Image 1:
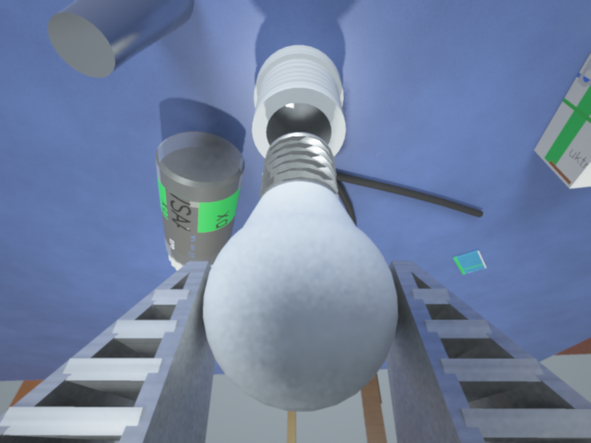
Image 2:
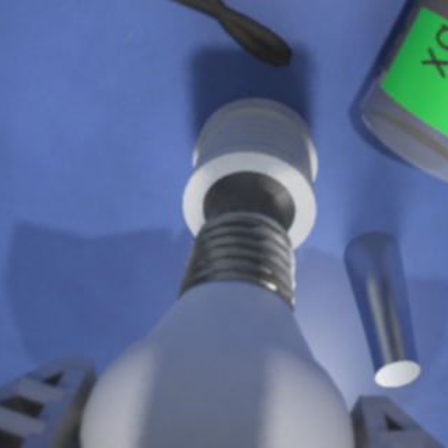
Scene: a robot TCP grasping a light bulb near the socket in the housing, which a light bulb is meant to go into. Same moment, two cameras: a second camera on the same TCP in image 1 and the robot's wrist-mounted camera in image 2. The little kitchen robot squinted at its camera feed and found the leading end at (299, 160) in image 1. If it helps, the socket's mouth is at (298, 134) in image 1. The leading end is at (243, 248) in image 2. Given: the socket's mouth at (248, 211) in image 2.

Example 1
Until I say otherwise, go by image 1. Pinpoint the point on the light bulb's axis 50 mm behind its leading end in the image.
(299, 283)
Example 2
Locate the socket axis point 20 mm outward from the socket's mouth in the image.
(298, 165)
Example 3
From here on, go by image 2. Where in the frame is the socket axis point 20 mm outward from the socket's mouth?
(242, 256)
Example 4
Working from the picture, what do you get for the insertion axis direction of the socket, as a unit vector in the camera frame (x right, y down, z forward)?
[0.07, -0.37, 0.93]
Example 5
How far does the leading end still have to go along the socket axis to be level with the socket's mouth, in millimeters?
17.2 mm
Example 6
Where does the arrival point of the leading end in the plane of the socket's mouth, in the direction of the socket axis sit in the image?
(248, 211)
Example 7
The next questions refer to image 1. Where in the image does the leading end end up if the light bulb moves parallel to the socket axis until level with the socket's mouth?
(298, 134)
